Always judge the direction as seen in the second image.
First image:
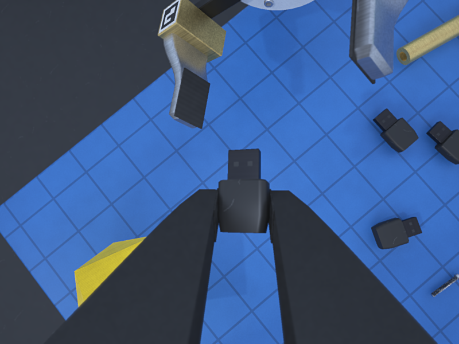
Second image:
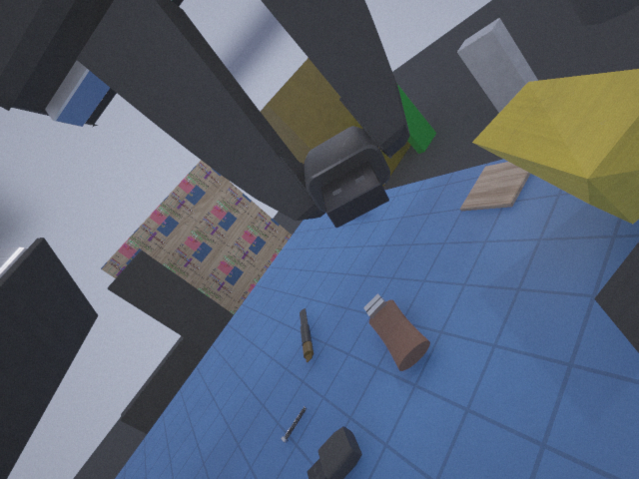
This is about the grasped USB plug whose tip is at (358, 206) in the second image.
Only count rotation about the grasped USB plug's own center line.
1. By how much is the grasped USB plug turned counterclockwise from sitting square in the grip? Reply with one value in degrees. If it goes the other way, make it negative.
-14
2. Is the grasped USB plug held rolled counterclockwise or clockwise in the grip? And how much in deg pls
clockwise, 14°
